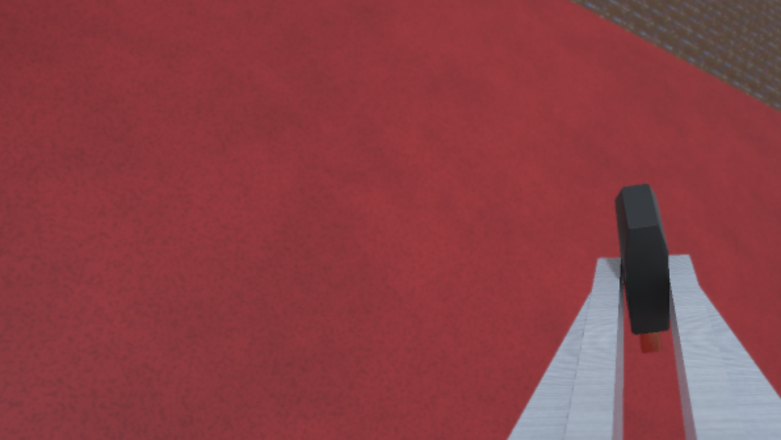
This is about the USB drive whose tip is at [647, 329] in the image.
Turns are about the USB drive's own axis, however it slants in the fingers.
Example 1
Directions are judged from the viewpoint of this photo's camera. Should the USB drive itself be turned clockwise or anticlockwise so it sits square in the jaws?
clockwise

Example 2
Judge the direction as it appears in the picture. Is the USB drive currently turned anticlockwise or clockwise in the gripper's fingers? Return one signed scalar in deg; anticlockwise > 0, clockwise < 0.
6

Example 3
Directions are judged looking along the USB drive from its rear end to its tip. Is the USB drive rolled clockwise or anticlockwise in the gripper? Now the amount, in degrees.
6° anticlockwise
